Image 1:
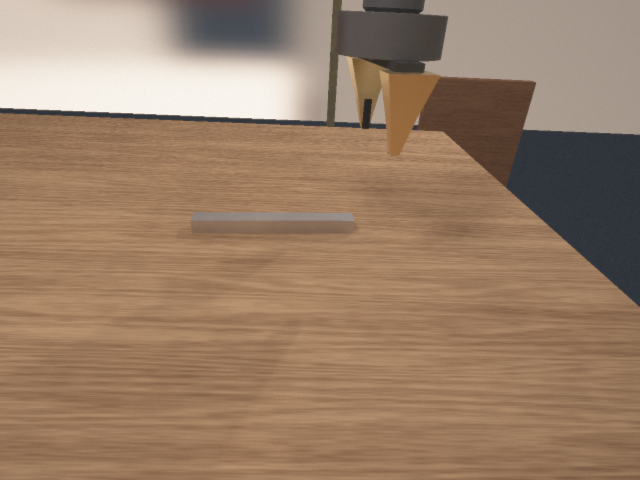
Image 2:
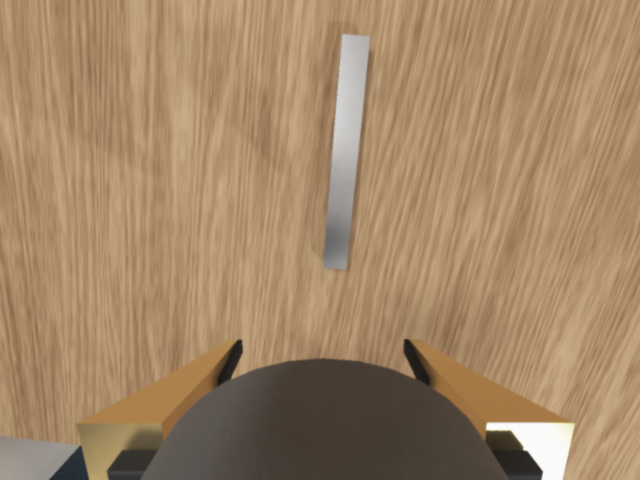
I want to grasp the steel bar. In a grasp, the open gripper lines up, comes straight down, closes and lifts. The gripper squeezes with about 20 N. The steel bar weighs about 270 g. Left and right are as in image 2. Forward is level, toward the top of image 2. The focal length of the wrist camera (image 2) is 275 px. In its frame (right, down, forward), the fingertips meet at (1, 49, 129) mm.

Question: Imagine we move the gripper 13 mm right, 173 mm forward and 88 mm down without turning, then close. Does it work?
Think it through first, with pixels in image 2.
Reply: Open fingertips: (285, 26) and (401, 25)
Their height above the table: 2 mm
Way in: clear.
Between the pads: nothing. They close 6 mm to the side of it.
Answer: No
